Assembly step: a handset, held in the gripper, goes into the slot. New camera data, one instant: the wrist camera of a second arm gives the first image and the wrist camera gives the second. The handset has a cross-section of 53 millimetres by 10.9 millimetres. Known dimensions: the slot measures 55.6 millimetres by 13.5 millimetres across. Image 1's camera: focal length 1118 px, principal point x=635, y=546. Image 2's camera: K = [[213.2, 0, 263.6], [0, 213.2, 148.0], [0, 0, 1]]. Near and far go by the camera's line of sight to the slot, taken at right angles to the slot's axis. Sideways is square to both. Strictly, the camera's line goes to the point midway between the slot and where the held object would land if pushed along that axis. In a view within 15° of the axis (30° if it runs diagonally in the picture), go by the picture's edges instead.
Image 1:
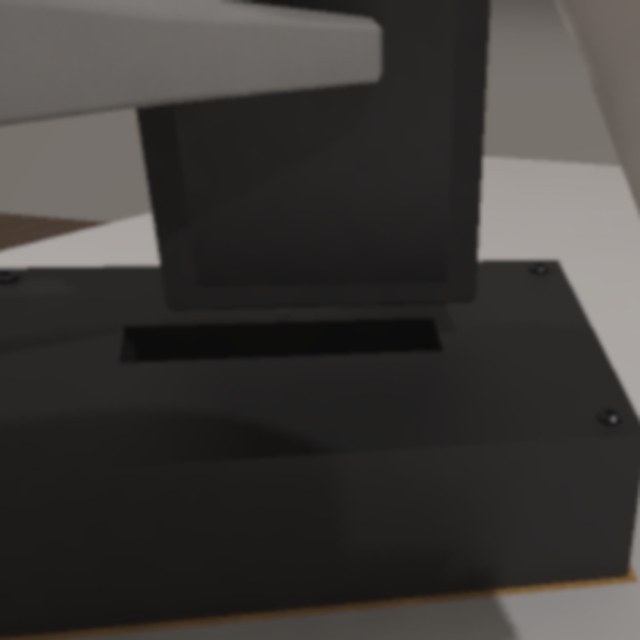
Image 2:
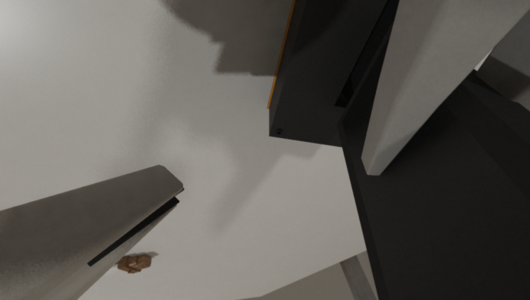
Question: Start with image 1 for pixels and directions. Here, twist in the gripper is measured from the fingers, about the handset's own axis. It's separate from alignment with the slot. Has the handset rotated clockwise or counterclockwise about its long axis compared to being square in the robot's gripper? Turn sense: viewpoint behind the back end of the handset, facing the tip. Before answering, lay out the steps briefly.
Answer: Across its tip, its midline runs from x=174, y=297 to x=464, y=291
Square in the fingers, that would run from x=175, y=308 to x=459, y=281
So it's rolled about 8° clockwise
So: Clockwise
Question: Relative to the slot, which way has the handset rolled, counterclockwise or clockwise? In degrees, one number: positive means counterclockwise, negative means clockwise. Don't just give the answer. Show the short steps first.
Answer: Across its tip, its midline runs from x=174, y=297 to x=464, y=291
Matched to the slot, that would run from x=174, y=296 to x=465, y=292
So it's rolled about 1° counterclockwise
So: 1
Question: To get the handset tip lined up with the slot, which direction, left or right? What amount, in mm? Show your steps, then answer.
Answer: Tip at x=325, y=294, slot at x=286, y=338
Gap along the axis ≈ 8.4 mm
Pushed straight in, it lands at x=327, y=335
Its miss has a component of 41.9 px right
Scale that way ≈ 5.64 px/mm
Offset = 41.9 / 5.64 = 7.4 mm
So: Left, 7.4 mm
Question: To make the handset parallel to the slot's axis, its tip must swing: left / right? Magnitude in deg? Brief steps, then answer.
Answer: Tip at x=325, y=294
30 mm back along its center line: x=316, y=130
If it were straight, that would be at x=313, y=126
The difference has a component of 2.5 px right
At about 6.33 px/mm, that's 2.5 / 6.33 = 0.4 mm
Its back end leans asin(0.4 / 30) = 1° that way, so its tip points left
So: Right, 1°
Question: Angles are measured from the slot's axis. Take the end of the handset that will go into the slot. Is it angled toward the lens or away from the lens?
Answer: Away from the lens
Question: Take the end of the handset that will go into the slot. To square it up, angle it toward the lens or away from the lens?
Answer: Toward the lens
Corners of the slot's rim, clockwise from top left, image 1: x=123, y=326, x=433, y=317, x=443, y=351, x=118, y=363
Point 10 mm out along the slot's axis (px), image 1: x=281, y=288
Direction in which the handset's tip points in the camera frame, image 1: [-0.14, 0.74, 0.66]
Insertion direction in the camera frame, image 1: [-0.11, 0.78, 0.62]
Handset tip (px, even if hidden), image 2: x=369, y=83
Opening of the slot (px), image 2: x=371, y=60
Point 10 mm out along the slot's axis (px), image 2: x=378, y=70
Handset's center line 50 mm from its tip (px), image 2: x=410, y=163
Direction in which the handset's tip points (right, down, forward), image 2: [0.08, -0.72, 0.69]
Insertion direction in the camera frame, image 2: [0.02, -0.72, 0.69]
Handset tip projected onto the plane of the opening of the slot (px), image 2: x=364, y=75
